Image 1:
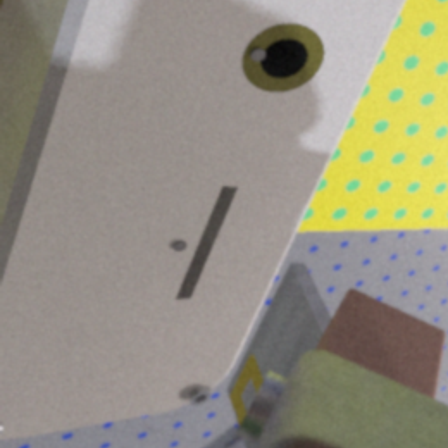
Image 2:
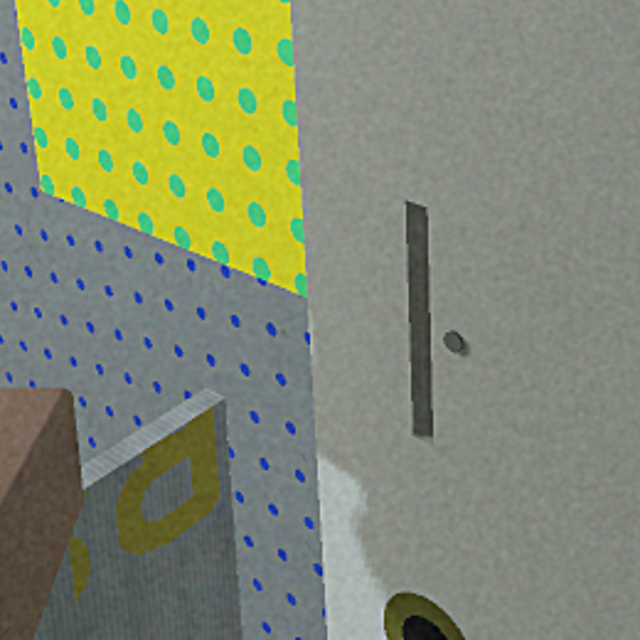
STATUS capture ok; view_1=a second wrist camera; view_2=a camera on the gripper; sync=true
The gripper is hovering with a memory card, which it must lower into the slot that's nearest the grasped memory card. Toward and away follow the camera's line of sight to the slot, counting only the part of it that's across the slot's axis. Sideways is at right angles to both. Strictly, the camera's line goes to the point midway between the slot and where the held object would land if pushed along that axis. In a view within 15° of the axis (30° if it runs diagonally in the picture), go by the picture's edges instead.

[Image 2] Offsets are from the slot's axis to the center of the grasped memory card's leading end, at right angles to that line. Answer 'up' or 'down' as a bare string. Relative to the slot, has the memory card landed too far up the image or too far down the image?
down

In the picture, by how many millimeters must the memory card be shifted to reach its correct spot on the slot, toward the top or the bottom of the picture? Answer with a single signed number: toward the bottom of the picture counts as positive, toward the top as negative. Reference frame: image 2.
-4 mm

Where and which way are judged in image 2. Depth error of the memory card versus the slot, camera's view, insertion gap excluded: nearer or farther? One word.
farther

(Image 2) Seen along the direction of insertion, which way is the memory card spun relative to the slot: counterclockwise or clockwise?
It's spun clockwise.
